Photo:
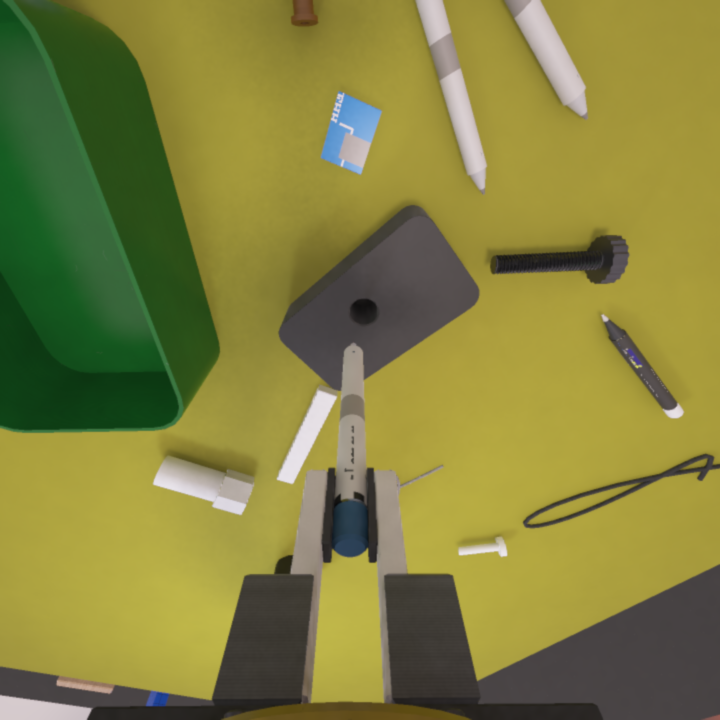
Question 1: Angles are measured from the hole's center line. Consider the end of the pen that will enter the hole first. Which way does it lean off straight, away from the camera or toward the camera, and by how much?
Away from the camera, 3°
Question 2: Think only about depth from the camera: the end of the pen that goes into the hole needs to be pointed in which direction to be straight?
Toward the camera
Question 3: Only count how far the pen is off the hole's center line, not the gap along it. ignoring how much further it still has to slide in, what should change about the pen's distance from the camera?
make it closer
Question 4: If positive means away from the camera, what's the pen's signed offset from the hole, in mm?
+13 mm
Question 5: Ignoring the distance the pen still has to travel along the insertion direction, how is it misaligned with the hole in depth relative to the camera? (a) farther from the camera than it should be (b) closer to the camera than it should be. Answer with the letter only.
a
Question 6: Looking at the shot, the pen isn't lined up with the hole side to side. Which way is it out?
Left
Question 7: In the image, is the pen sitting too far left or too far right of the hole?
Left
